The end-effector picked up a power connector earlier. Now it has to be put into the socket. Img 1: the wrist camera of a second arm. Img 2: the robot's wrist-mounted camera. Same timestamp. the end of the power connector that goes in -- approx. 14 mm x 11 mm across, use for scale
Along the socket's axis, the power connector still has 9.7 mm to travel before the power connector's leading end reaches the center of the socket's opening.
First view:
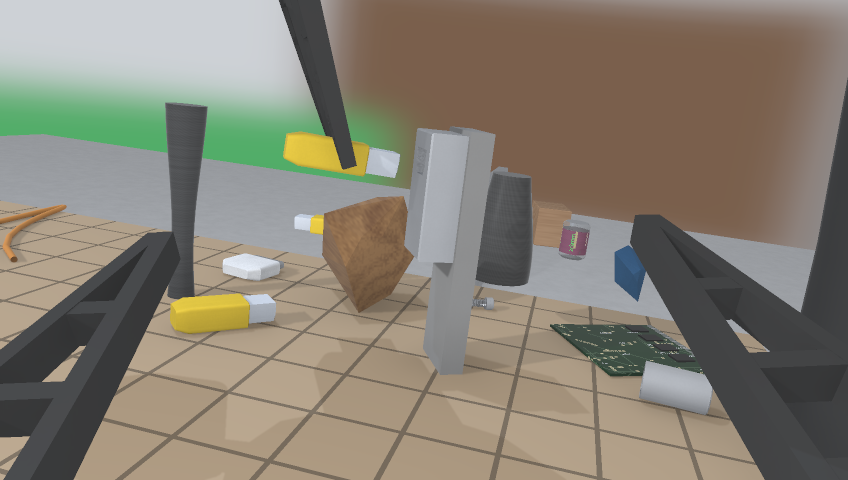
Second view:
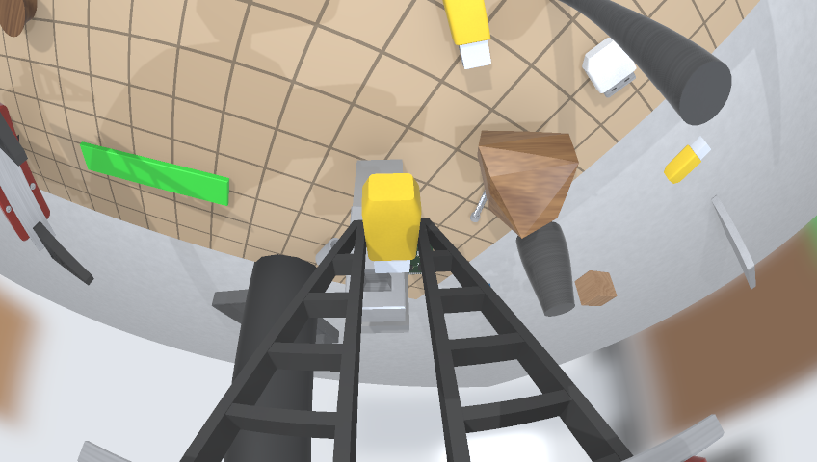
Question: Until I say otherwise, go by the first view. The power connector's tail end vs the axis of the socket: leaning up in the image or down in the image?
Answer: up

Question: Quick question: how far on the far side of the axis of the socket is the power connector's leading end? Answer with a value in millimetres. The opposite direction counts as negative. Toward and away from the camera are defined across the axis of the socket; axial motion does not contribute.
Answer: 8.0
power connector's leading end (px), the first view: (395, 164)
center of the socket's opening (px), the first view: (420, 160)
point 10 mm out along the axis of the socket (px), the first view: (399, 159)
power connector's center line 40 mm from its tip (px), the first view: (307, 149)
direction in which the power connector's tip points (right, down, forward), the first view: [0.95, 0.13, 0.29]
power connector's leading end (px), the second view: (391, 261)
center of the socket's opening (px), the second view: (375, 279)
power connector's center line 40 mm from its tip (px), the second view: (391, 205)
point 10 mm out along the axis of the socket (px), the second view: (373, 268)
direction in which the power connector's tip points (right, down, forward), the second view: [-0.02, 0.52, 0.85]
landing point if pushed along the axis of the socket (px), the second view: (392, 272)
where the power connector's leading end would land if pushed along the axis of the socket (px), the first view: (415, 166)

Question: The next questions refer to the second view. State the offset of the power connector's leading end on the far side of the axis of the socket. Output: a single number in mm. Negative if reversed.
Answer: 3.0
